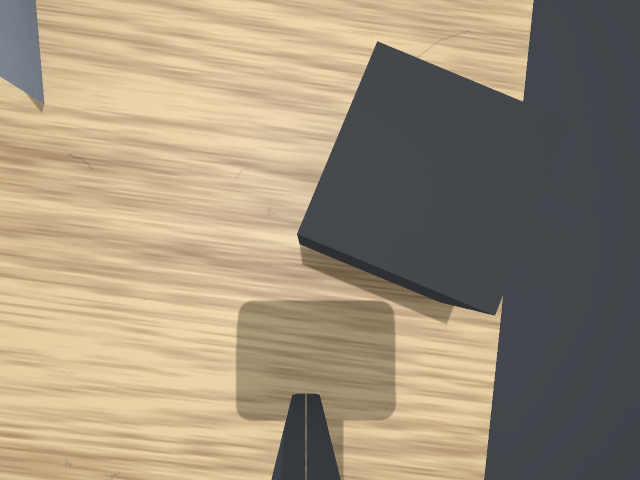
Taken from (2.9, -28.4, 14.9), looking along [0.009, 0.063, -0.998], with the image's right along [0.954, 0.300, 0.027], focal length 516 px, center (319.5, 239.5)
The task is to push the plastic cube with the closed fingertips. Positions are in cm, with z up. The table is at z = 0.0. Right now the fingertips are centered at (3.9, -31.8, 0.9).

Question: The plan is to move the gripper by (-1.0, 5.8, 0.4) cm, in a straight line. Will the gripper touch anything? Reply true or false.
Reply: true
